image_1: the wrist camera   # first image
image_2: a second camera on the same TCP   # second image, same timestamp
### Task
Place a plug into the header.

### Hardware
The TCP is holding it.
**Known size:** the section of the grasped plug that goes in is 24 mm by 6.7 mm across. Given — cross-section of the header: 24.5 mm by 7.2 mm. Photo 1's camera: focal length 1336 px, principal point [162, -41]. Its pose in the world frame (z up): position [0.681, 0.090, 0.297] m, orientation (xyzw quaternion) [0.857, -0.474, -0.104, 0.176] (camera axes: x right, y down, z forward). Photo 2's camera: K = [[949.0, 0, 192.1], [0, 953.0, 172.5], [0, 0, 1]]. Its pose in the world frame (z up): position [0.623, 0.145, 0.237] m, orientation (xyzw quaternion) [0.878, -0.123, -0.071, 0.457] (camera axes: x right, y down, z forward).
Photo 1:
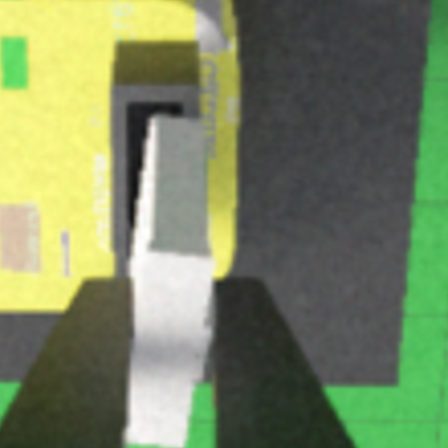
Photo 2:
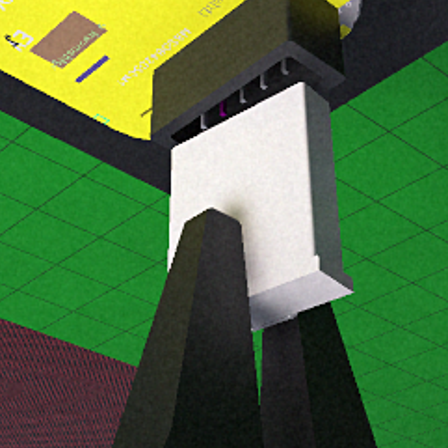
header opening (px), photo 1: [155, 185]
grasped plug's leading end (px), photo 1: [168, 198]
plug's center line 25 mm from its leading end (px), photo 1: [165, 326]
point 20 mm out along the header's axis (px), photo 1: [151, 282]
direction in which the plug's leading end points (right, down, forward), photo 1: [0.02, -0.40, 0.92]
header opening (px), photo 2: [243, 109]
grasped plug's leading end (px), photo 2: [248, 126]
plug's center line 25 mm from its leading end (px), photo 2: [251, 281]
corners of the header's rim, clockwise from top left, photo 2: [168, 137], [288, 54], [325, 79], [204, 156]
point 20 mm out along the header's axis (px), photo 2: [246, 229]
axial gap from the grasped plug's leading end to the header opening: 0.002 m
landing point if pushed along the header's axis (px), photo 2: [247, 117]
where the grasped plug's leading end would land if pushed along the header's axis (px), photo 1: [168, 191]

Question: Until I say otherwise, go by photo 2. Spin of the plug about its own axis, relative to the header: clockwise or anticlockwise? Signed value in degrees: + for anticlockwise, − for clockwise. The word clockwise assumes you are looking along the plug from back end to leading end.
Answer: -7

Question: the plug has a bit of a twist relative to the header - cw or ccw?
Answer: cw

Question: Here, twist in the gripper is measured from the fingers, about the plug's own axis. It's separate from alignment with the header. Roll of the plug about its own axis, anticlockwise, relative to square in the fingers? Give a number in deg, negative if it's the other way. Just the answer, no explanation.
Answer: -7

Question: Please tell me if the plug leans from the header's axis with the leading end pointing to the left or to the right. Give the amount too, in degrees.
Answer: 0 degrees

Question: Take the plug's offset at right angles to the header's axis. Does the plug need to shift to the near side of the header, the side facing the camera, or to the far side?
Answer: near

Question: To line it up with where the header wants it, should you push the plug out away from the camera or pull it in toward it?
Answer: Pull in

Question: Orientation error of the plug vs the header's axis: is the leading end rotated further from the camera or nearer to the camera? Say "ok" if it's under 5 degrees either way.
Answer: ok
